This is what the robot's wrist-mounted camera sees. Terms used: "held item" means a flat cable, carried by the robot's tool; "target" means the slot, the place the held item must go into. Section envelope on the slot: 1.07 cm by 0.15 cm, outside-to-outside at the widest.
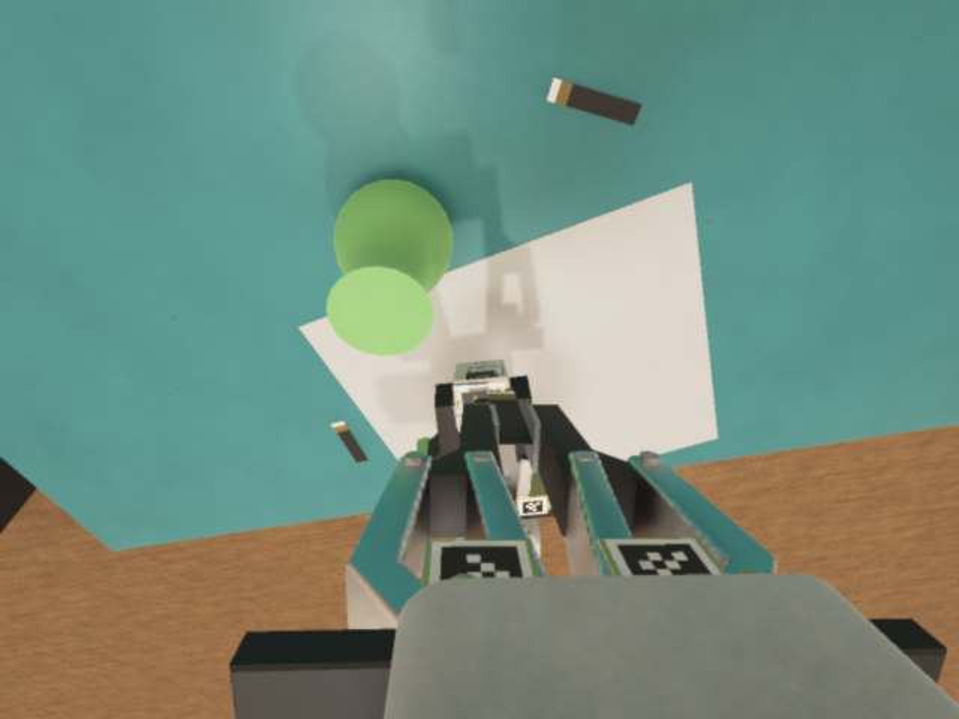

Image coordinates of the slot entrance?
[486, 400]

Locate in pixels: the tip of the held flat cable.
[500, 392]

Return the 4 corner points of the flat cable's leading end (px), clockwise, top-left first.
[487, 390], [513, 390], [513, 393], [487, 393]

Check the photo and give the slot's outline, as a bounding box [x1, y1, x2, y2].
[474, 397, 498, 403]

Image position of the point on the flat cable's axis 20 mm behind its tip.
[505, 410]

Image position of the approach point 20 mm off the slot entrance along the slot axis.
[488, 421]

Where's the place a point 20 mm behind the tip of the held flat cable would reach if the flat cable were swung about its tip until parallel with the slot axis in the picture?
[504, 415]

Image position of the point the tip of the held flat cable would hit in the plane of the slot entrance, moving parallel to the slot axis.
[497, 368]

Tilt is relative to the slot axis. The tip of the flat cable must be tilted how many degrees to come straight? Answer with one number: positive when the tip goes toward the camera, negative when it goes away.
+6°

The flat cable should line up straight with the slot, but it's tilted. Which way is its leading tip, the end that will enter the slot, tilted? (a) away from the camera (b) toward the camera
a

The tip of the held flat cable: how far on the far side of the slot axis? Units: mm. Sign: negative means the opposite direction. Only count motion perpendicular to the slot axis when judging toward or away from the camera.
-14.3

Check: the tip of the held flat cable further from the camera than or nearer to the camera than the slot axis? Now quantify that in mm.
Nearer, 14.3 mm

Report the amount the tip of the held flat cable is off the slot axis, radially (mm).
15.6 mm

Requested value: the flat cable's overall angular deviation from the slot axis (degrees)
6 degrees
